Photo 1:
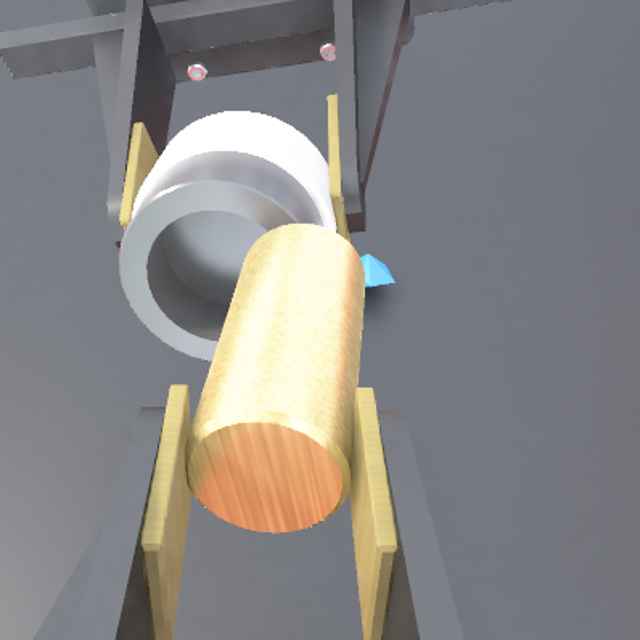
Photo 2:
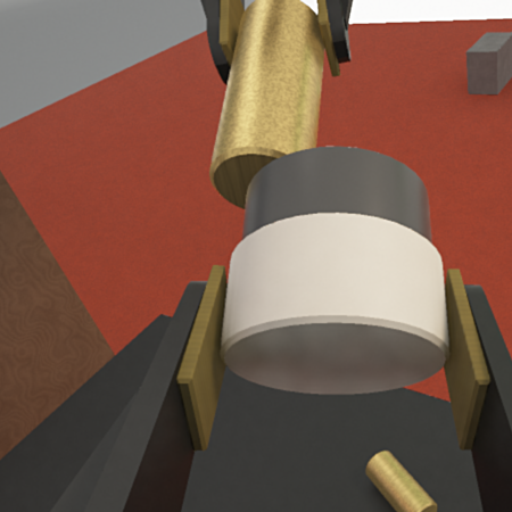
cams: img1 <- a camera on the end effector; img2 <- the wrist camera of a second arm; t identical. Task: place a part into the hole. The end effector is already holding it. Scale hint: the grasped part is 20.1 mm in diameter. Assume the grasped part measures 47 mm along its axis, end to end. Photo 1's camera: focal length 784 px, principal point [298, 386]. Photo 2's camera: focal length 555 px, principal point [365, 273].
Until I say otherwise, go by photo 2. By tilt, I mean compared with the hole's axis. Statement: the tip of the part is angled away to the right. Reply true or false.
false
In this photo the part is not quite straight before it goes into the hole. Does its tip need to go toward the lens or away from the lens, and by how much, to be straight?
Away from the lens, 2°
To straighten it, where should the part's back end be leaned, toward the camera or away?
It should be leaned toward the camera.
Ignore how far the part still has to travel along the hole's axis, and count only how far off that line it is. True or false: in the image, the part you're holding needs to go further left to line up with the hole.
False
